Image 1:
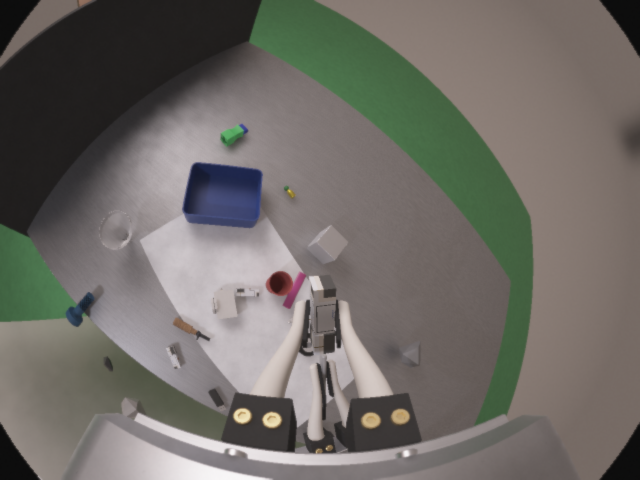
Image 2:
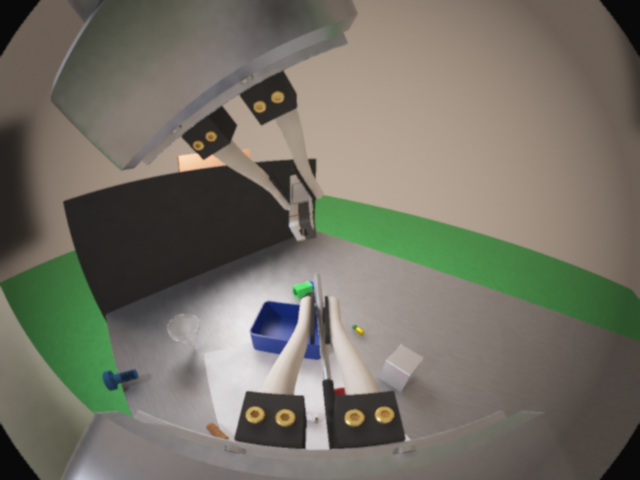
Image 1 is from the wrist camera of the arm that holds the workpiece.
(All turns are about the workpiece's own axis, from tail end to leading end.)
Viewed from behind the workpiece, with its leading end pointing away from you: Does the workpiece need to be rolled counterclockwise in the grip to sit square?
no

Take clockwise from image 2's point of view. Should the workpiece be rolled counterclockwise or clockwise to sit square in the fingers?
counterclockwise

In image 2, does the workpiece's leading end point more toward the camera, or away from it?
toward
